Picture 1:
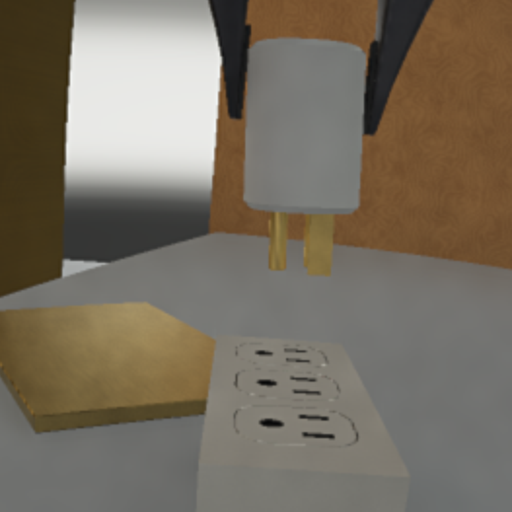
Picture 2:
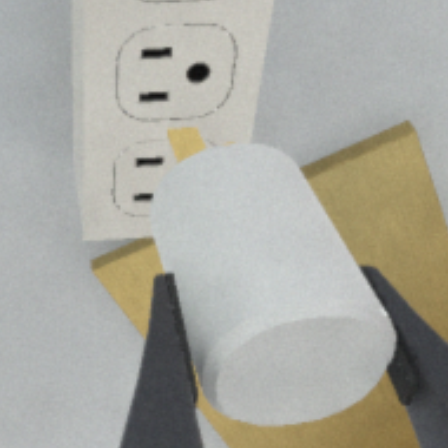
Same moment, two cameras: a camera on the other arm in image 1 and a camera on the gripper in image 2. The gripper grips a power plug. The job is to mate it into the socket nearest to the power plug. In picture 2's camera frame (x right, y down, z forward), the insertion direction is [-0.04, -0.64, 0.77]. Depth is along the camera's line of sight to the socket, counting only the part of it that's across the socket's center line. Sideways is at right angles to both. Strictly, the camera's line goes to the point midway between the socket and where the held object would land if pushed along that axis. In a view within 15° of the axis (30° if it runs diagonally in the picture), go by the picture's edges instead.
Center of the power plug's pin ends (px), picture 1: [298, 270]
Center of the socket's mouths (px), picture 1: [287, 384]
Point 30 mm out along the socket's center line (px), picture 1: [297, 281]
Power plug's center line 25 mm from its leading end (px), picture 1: [302, 180]
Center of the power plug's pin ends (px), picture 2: [202, 151]
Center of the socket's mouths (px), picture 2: [175, 74]
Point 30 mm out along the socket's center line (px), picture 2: [199, 143]
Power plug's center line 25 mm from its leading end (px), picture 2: [234, 224]
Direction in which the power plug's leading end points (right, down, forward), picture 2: [-0.08, -0.62, 0.78]
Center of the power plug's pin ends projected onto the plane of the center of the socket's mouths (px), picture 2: [175, 74]
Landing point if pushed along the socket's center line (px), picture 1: [287, 384]

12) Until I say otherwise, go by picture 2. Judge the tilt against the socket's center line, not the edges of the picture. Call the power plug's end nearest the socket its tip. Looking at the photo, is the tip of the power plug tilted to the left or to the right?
To the left.

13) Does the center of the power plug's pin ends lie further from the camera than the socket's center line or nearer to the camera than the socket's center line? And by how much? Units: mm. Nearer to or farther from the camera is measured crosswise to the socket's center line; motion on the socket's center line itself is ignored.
0.1 mm further
